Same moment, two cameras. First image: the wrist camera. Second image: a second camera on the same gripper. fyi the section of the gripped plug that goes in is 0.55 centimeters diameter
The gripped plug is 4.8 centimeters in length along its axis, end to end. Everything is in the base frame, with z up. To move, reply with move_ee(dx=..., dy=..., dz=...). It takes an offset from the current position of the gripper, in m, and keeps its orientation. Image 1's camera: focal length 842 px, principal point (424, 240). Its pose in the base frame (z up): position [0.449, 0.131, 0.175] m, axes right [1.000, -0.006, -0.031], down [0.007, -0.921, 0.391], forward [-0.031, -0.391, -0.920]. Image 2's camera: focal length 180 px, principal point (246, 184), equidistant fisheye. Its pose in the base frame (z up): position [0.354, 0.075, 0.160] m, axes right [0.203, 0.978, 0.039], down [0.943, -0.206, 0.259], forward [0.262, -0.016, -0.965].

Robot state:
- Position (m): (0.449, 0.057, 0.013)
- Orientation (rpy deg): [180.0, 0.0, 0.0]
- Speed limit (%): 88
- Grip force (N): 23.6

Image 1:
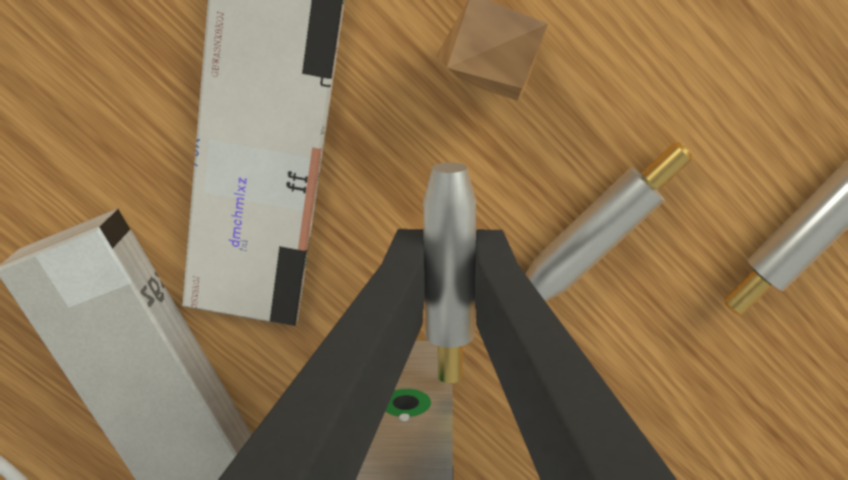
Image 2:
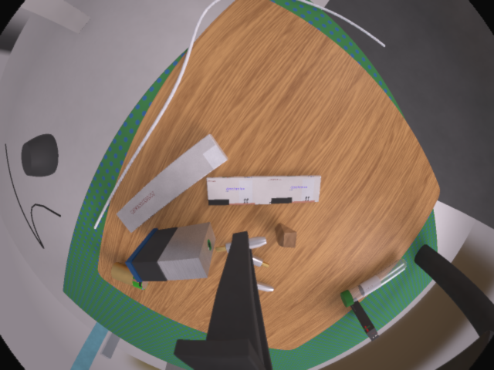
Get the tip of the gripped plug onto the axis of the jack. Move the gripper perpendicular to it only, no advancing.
move_ee(dx=-0.009, dy=0.000, dz=0.004)
